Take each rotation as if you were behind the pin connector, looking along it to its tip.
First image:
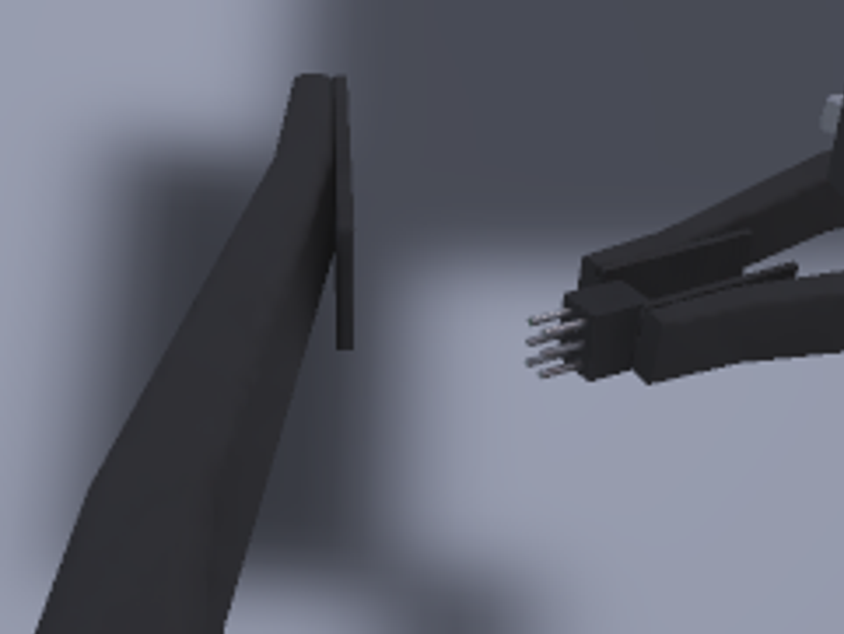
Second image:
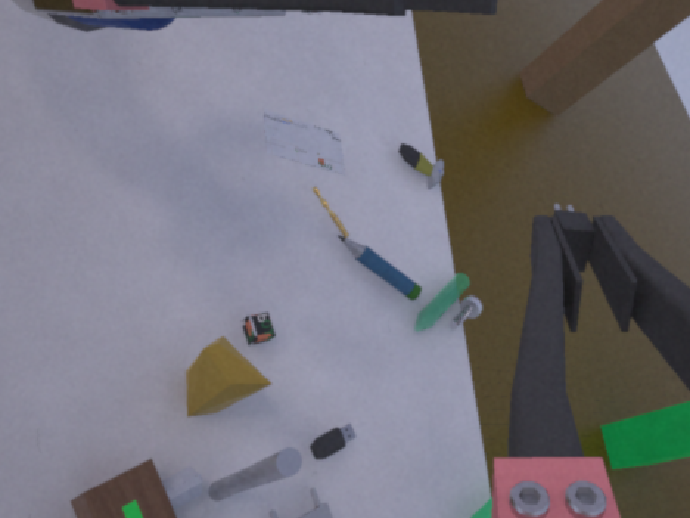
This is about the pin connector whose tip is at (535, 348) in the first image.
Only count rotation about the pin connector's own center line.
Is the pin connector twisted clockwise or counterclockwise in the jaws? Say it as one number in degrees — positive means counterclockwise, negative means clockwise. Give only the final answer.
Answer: -7
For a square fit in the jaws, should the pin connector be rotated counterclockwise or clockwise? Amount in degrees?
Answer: 7° counterclockwise
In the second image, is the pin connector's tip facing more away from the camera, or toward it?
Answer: away
